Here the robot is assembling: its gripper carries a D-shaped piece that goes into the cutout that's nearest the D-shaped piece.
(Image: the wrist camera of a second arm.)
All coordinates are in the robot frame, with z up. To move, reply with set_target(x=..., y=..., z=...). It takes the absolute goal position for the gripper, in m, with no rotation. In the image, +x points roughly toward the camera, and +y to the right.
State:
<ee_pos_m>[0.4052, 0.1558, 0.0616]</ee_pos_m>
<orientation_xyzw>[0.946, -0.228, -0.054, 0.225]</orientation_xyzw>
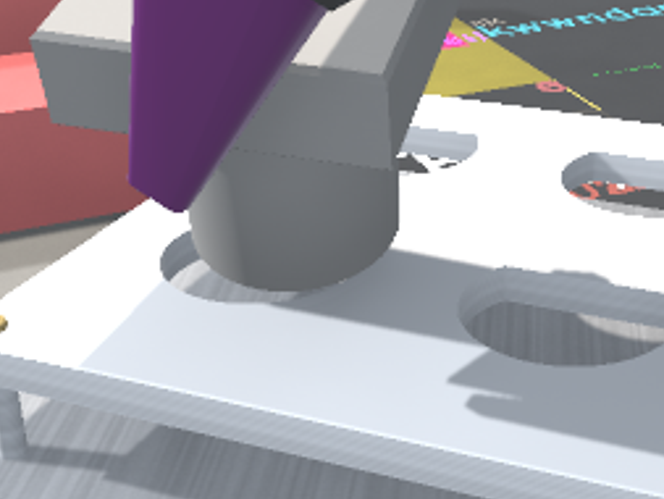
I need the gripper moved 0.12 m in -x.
set_target(x=0.2852, y=0.1558, z=0.0616)

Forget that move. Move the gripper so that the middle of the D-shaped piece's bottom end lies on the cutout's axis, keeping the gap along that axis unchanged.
set_target(x=0.4020, y=0.1493, z=0.0616)

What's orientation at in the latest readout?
[0.946, -0.228, -0.054, 0.225]
